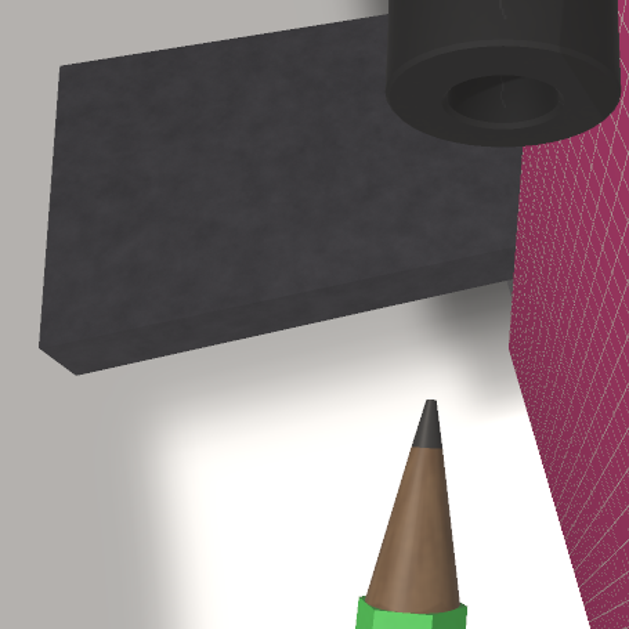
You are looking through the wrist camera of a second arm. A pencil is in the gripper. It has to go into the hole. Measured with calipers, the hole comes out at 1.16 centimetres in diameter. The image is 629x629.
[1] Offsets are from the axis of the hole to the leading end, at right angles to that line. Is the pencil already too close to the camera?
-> Yes
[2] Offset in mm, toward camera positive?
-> 4.3 mm
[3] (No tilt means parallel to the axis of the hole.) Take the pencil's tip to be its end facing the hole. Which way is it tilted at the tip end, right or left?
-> right
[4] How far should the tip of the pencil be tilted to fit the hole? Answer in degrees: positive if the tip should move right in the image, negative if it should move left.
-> -4°
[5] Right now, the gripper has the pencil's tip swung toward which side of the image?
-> Right
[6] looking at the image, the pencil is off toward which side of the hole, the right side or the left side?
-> the left side
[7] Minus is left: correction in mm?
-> 6.5 mm
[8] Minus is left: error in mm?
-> -6.5 mm
